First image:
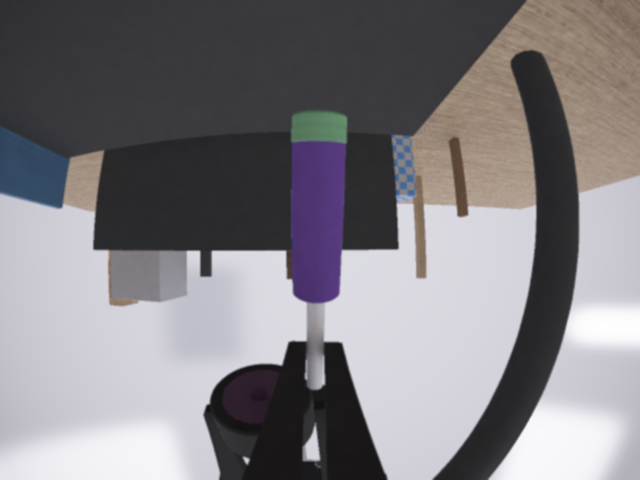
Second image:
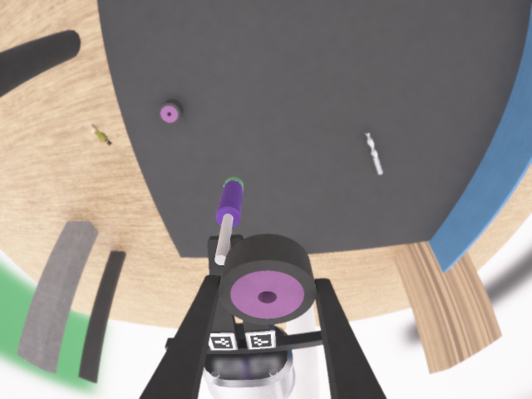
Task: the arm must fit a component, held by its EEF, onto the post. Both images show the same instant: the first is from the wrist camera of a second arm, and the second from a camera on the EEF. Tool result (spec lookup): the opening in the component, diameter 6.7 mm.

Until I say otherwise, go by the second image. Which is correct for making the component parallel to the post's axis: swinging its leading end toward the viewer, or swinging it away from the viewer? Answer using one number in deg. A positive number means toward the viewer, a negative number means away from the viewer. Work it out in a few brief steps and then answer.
If it were straight, the component would be seen about 42° from end-on
It's seen about 42° from end-on
Its rear end leans 42 - 42 = 0°
So: 0

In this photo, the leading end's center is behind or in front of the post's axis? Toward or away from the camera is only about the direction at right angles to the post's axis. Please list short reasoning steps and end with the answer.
Leading end at [267, 268], post at [221, 260]
Gap along the axis ≈ 1.3 mm
Pushed straight on, it lands at [267, 266]
Its miss has a component of 4.6 px away from the viewer
Scale that way ≈ 1.85 px/mm
Offset = 4.6 / 1.85 = 2.5 mm
So: behind

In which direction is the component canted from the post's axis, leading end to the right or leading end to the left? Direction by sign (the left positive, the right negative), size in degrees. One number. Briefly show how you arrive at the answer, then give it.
Leading end at [267, 268]
10 mm back along its center line: [267, 285]
If it were straight, that would be at [269, 285]
The difference has a component of 1.8 px to the left
At about 2.66 px/mm, that's 1.8 / 2.66 = 0.7 mm
Its rear end leans asin(0.7 / 10) = 4° that way, so its leading end points to the right
So: -4

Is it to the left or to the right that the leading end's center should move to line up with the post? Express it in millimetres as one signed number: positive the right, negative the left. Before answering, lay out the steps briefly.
Leading end at [267, 268], post at [221, 260]
Gap along the axis ≈ 1.3 mm
Pushed straight on, it lands at [267, 266]
Its miss has a component of 46.2 px to the right
Scale that way ≈ 2.46 px/mm
Offset = 46.2 / 2.46 = 18.8 mm
So: -18.8
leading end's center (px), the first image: [259, 394]
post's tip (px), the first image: [314, 384]
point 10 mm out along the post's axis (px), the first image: [314, 403]
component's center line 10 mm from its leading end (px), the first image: [264, 412]
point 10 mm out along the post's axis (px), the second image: [218, 277]
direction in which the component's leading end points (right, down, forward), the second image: [0.01, -0.42, 0.91]
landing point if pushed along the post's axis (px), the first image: [259, 391]
